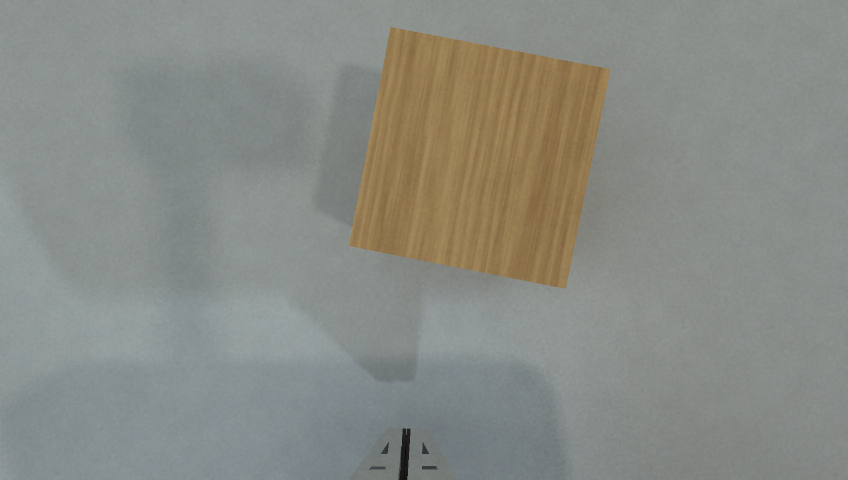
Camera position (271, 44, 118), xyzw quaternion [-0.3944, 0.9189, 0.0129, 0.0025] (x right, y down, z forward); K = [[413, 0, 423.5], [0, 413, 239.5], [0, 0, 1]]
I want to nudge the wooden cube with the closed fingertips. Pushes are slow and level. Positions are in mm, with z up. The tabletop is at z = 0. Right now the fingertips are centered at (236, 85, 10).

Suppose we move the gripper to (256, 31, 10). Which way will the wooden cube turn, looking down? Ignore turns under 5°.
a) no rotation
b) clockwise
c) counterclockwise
c

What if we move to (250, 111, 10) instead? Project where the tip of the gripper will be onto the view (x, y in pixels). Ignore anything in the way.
(298, 464)
